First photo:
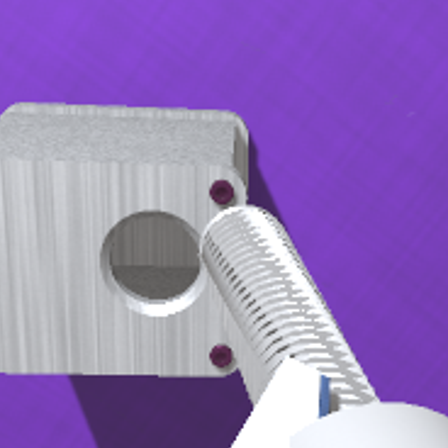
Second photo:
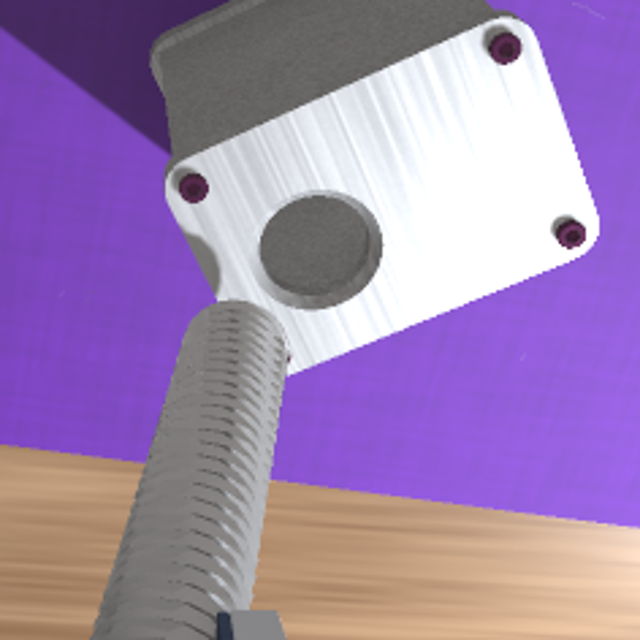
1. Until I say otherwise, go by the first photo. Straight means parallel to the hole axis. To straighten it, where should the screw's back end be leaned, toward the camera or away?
It should be leaned toward the camera.
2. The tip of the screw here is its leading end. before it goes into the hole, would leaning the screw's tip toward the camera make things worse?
yes
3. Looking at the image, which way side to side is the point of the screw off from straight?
Left
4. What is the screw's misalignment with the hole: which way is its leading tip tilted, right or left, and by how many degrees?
Left, 11 degrees
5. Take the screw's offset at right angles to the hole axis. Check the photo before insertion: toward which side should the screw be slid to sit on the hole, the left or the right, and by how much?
The left, 18.5 mm
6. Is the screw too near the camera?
Yes
